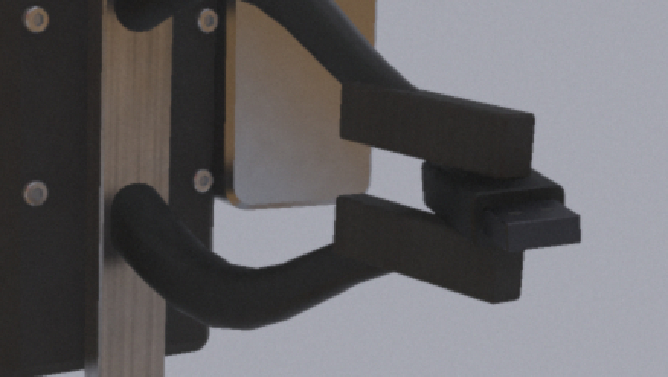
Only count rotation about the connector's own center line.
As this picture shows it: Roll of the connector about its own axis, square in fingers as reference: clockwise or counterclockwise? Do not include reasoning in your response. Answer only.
Counterclockwise

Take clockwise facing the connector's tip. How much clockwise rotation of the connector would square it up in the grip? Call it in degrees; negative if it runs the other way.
8

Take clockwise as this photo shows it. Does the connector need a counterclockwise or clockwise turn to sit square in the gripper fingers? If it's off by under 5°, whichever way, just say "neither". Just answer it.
Clockwise
